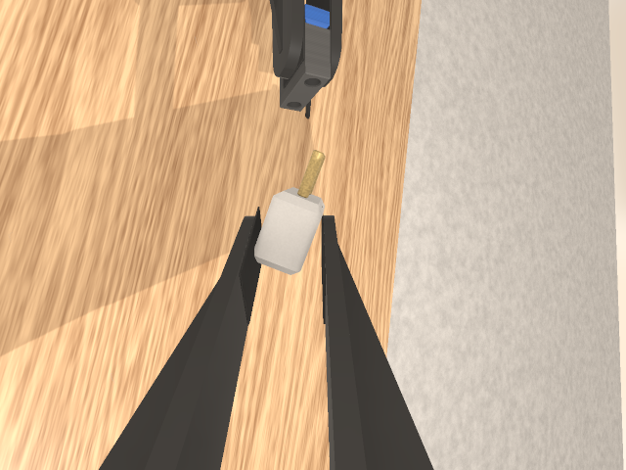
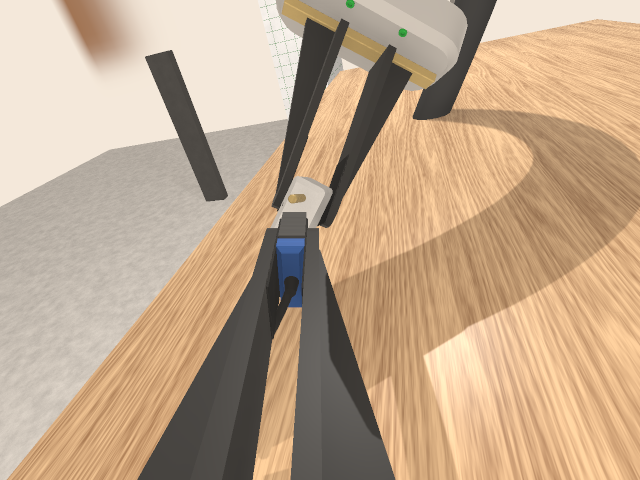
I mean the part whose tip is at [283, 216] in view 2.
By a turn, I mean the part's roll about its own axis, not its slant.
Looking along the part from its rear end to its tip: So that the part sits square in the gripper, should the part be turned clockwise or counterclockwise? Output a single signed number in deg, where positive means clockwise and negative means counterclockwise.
3
